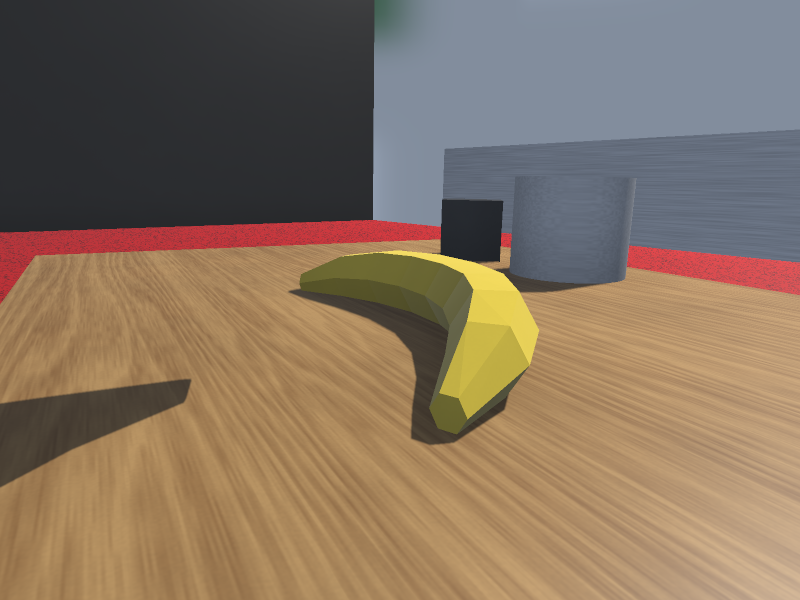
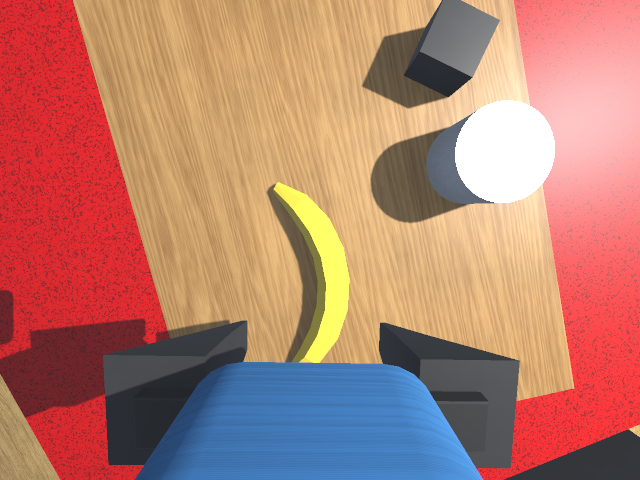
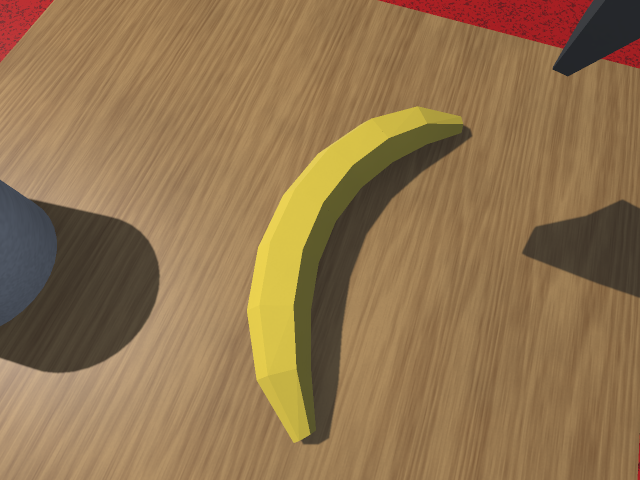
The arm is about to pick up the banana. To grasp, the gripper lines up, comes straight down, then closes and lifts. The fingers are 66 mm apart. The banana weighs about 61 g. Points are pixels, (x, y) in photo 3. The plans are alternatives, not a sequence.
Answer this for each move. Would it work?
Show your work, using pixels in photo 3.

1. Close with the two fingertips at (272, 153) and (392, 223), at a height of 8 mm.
Way in: clear.
The fingers overlap it by 15 mm from their tips.
Width at the pads: 26 mm
Once gripped, the pads press on it head-on.
Weight: about 61 g
Center of mass: (329, 219), 18 mm horizontally from the middle of where it's gripped
The pads can hold that.
Answer: Yes.

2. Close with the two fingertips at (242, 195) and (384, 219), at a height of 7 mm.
Way in: clear.
The fingers overlap it by 16 mm from their tips.
Width at the pads: 33 mm
Once gripped, the pads press on it about 5° from head-on.
Weight: about 61 g
Center of mass: (329, 219), 10 mm horizontally from the middle of where it's gripped
The pads can hold that.
Answer: Yes.

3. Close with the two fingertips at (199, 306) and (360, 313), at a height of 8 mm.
Way in: clear.
The fingers overlap it by 14 mm from their tips.
Width at the pads: 26 mm
Once gripped, the pads press on it head-on.
Weight: about 61 g
Center of mass: (329, 219), 45 mm horizontally from the middle of where it's gripped
The pads can hold that.
Answer: Yes.

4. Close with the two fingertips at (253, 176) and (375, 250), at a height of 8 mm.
Way in: clear.
The fingers overlap it by 15 mm from their tips.
Width at the pads: 28 mm
Once gripped, the pads press on it about 5° from head-on.
Weight: about 61 g
Center of mass: (329, 219), 10 mm horizontally from the middle of where it's gripped
The pads can hold that.
Answer: Yes.

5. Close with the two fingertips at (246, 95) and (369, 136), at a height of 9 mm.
Way in: a finger hits the banana at (369, 129).
Answer: No.
